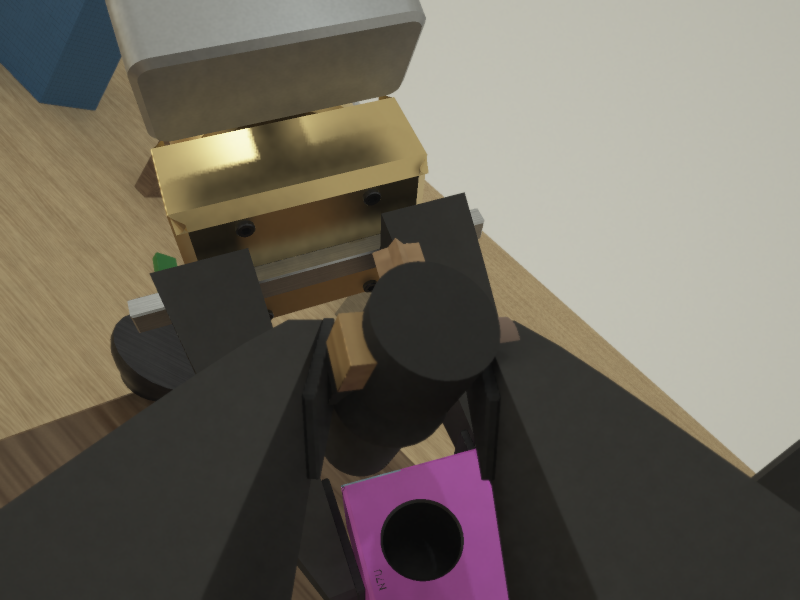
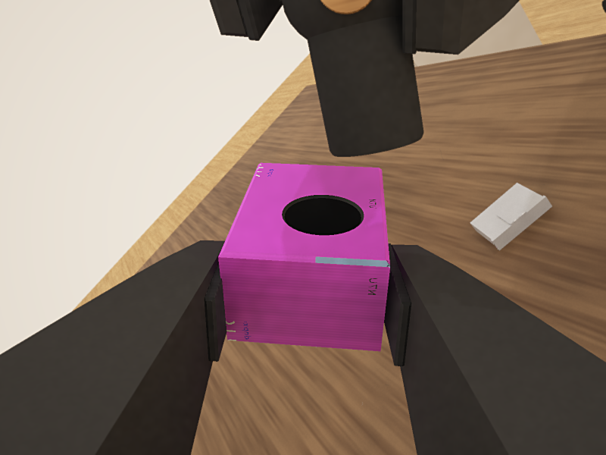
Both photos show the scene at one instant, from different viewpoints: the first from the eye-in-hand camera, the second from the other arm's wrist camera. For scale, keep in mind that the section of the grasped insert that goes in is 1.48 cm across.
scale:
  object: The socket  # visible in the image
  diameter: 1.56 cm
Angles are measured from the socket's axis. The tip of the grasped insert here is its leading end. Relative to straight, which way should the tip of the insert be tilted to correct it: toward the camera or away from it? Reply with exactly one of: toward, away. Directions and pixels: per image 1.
toward

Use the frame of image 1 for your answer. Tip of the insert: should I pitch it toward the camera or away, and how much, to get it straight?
Toward, 9°

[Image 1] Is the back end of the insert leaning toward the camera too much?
Yes

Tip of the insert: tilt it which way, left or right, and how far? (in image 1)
17° to the right

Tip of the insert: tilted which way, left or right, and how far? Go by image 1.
17° to the left

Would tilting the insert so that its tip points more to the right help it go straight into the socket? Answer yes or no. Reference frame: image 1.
yes

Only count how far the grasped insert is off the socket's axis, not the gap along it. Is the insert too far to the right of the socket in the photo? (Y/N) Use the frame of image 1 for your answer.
N

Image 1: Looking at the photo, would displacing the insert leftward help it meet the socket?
No

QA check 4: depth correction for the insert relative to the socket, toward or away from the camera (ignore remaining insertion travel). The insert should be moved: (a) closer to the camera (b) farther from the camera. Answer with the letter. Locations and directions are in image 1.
a

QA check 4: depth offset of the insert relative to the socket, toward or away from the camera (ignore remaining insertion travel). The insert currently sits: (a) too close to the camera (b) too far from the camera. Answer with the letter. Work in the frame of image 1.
b
